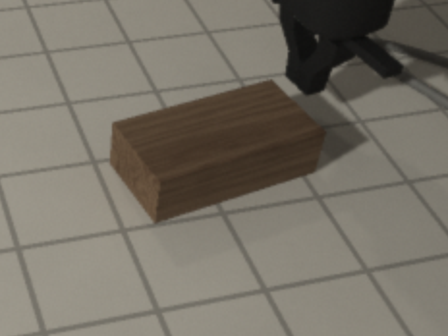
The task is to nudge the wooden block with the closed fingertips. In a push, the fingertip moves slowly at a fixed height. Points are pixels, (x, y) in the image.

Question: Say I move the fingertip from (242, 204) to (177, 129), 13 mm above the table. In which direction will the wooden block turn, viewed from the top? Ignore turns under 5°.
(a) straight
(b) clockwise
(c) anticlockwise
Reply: b
